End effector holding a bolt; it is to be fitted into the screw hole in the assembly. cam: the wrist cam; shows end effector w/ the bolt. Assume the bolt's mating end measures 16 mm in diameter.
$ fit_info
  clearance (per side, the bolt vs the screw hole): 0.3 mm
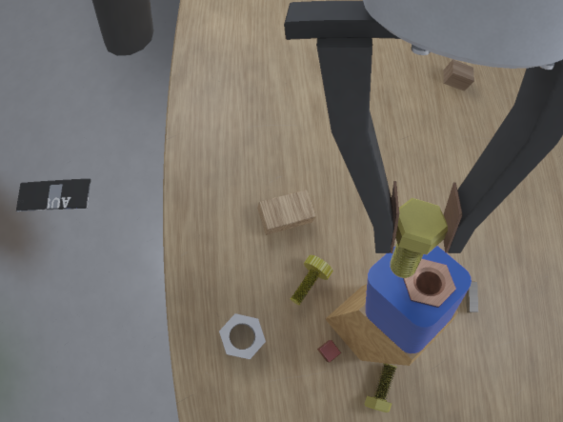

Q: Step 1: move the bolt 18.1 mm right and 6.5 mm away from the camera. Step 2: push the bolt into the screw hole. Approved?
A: Not yet. Swing the bolt's rear end 5° left, pivoting on its leading end. Then make that move, and guide it straight in.
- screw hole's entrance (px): (429, 281)
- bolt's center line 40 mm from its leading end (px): (418, 227)
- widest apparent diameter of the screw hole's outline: 26 px
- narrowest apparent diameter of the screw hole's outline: 23 px
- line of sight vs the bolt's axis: 32°
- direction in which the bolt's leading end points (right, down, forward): [-0.11, 0.45, 0.89]
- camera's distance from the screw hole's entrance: 26.0 cm
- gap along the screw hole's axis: 19.5 mm
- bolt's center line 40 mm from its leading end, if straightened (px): (411, 228)
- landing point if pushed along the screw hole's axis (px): (399, 281)
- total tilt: 5°
